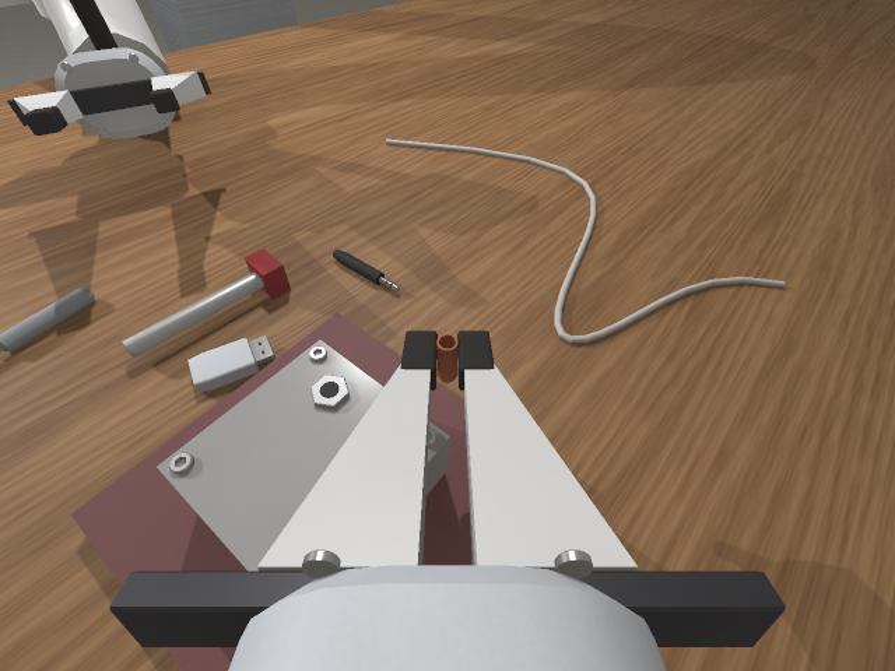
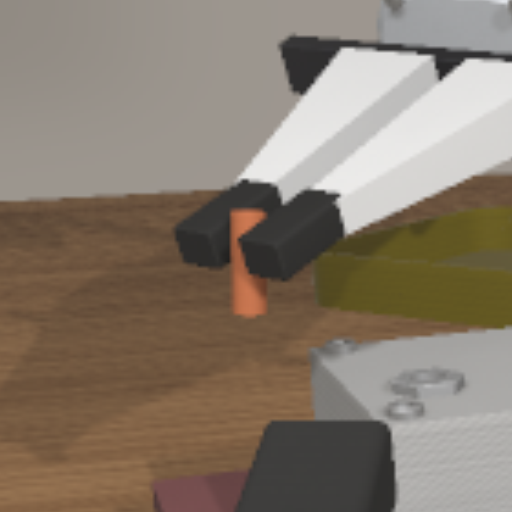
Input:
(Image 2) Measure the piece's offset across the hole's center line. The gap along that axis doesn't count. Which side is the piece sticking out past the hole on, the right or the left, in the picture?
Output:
left

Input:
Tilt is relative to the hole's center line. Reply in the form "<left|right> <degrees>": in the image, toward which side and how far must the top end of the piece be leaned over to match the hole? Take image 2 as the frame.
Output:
left 4

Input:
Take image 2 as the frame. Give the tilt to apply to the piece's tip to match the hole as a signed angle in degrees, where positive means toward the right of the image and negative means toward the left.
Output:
+4°

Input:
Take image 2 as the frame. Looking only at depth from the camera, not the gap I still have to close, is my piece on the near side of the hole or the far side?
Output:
It's on the far side.
